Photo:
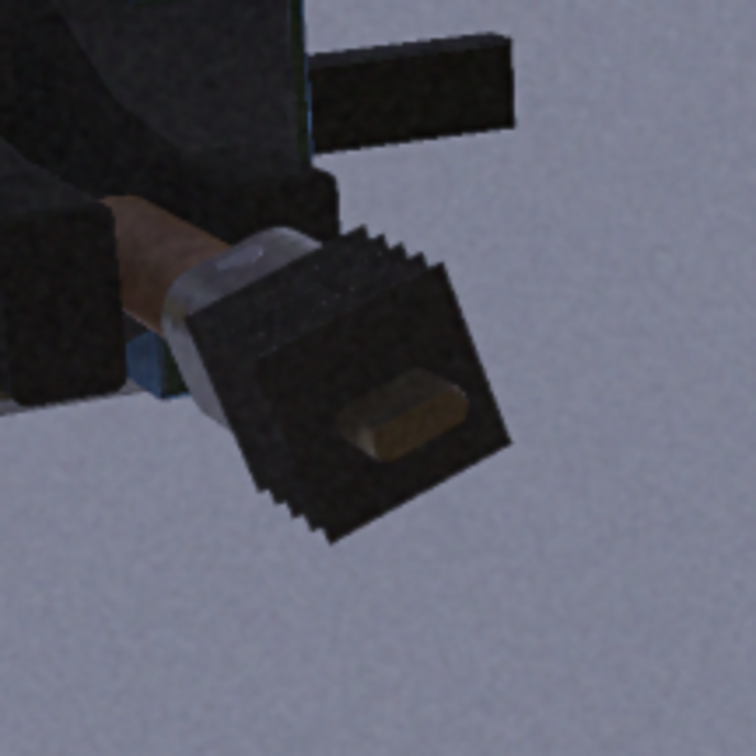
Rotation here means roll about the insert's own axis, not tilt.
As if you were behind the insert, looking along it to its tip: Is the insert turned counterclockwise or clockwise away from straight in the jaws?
Clockwise
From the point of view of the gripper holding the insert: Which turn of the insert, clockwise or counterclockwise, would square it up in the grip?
Counterclockwise
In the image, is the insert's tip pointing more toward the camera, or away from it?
Toward
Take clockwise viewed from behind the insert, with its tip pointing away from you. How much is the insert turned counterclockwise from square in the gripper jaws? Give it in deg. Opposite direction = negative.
-18.9
